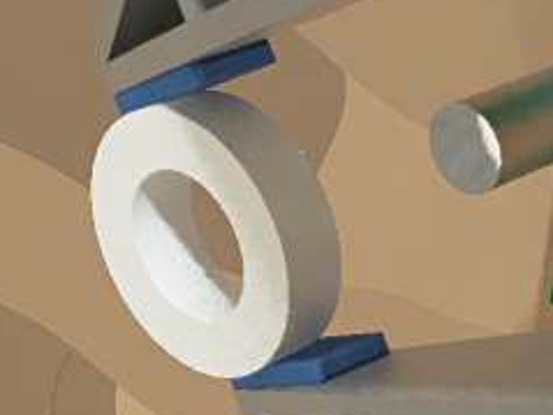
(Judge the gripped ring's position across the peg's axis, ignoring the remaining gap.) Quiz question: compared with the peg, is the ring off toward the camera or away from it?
Away from it

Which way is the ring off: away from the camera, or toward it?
away

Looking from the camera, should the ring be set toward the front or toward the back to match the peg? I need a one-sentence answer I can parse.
It should be set toward the front.
